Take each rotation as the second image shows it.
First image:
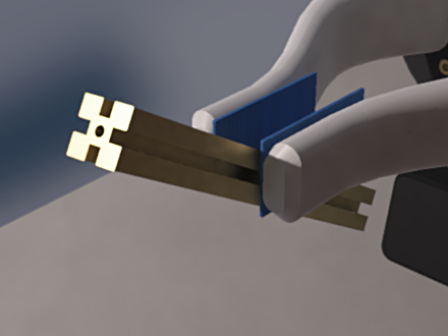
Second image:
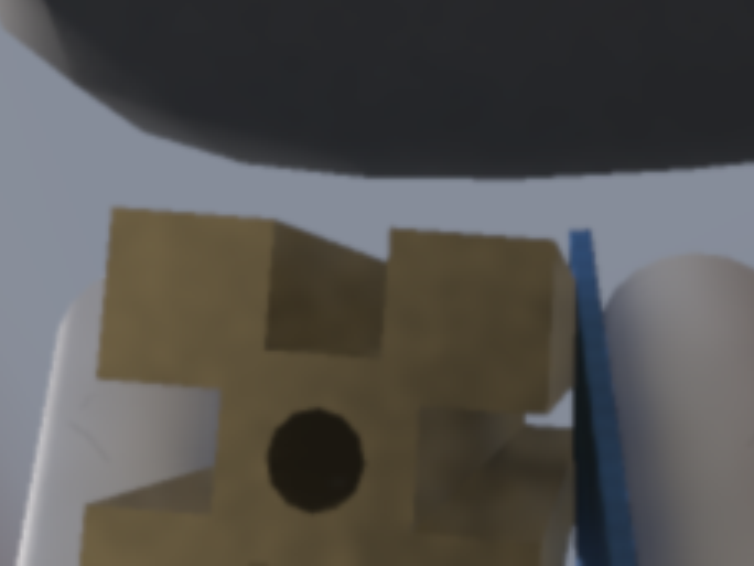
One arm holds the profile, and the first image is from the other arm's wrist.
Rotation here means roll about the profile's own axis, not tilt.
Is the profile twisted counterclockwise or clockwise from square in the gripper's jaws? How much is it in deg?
6° clockwise
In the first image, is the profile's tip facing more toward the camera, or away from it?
toward
